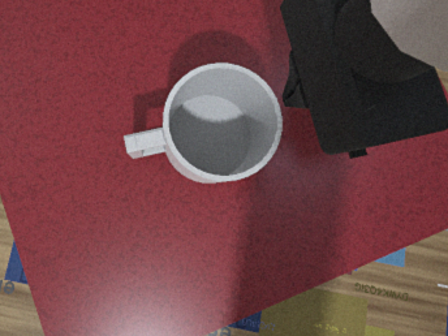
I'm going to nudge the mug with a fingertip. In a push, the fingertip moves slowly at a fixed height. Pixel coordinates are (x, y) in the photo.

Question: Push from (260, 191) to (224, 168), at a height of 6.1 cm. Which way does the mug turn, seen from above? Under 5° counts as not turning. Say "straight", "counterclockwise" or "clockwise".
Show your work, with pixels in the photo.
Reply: In the photo, it goes mostly left.
The center of mass is at (205, 132). Projected to the push's height, it's at (208, 129).
The push's line passes below the center of mass.
Pushing left, below the center of mass, turns it clockwise.
Answer: clockwise
